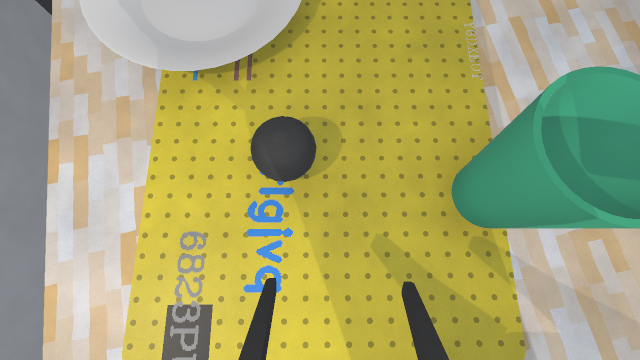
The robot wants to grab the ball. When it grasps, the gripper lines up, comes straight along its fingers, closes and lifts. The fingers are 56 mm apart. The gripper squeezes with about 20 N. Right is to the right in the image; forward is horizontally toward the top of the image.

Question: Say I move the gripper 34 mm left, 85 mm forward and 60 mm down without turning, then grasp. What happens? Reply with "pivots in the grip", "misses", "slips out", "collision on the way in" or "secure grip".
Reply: secure grip

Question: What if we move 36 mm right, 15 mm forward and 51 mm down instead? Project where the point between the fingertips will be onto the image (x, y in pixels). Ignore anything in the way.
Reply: (391, 252)

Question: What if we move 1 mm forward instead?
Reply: (339, 282)

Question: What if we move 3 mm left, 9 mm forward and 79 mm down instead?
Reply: (327, 262)

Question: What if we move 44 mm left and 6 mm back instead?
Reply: (240, 299)
